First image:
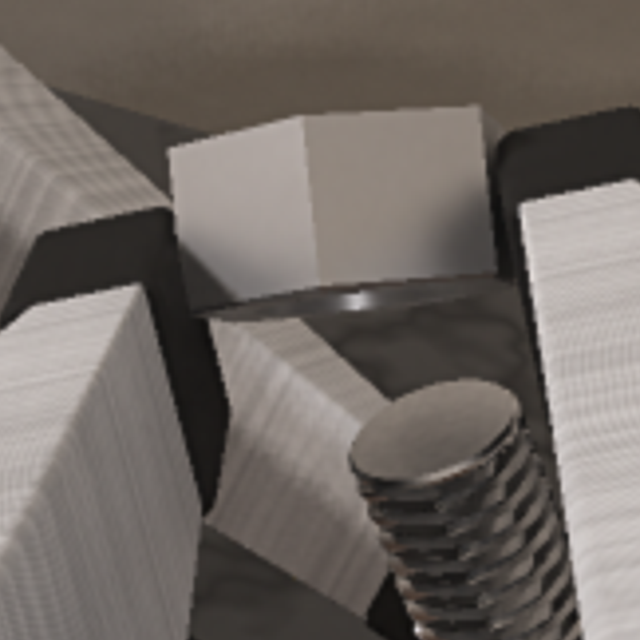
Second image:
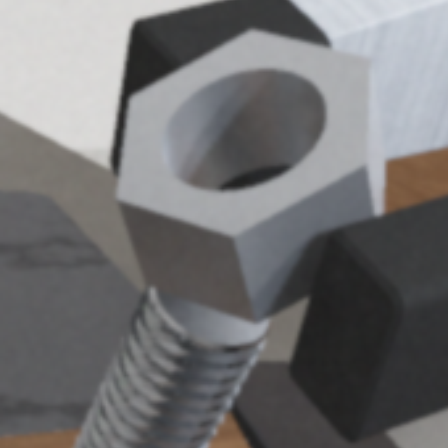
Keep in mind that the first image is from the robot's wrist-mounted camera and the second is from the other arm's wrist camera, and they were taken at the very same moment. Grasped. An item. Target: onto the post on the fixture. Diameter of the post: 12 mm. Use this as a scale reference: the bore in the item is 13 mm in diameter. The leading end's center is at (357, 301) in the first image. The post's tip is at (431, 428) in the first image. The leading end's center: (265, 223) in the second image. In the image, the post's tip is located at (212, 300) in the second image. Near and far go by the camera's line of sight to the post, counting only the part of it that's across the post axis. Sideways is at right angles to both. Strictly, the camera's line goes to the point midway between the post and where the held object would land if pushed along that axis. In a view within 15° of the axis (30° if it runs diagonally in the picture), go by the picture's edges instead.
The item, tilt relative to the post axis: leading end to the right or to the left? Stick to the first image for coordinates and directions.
left

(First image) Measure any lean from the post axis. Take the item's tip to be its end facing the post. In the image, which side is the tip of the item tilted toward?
Left

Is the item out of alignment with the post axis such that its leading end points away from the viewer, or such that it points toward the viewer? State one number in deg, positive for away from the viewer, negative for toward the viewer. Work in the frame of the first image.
-30

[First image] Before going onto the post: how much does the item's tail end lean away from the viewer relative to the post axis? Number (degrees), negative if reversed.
30

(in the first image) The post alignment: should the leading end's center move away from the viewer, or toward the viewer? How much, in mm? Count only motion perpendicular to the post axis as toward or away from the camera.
0.3 mm toward

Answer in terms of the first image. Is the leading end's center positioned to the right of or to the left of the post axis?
left

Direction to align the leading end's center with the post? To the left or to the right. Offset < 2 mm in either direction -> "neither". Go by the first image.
neither

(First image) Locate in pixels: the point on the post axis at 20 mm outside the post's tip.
(327, 155)

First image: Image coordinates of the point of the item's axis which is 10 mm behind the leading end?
(340, 141)

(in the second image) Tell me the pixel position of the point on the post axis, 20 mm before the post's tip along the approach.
(307, 110)

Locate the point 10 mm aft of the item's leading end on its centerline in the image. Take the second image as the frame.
(243, 130)

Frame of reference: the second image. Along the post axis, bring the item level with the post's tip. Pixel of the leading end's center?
(220, 312)

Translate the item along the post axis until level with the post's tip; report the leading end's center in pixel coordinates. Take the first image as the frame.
(408, 434)
